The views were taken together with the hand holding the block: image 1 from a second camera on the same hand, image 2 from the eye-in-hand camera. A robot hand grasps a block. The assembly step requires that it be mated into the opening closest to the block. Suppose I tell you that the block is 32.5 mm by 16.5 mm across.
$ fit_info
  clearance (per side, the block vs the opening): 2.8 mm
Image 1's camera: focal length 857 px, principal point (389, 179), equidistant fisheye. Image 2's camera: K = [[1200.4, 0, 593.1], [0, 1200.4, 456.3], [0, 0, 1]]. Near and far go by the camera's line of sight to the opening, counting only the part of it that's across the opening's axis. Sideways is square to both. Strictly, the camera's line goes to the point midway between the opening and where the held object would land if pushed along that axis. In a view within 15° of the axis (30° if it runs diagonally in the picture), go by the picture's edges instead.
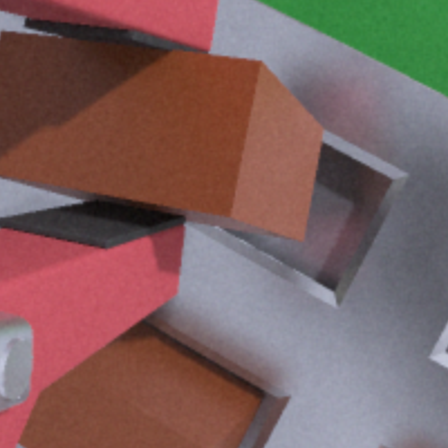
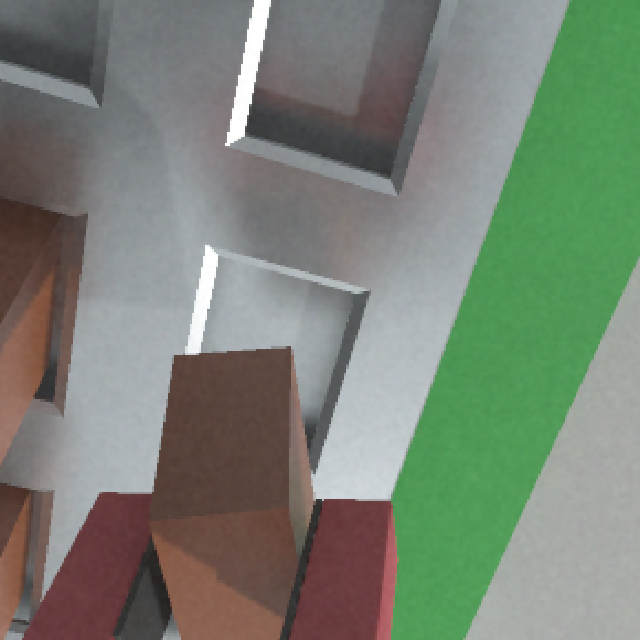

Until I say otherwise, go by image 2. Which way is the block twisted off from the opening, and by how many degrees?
Counterclockwise, 19°
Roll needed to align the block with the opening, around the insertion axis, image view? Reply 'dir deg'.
cw 19
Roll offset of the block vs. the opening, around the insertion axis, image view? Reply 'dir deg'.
ccw 19
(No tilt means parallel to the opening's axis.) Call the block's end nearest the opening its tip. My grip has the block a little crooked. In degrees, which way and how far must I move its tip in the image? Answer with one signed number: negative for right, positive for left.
-6°
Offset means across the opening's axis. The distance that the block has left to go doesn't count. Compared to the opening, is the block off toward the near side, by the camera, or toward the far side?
Toward the near side, 4 mm.
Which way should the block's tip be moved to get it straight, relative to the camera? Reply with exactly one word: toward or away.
toward
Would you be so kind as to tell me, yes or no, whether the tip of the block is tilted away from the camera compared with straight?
Yes
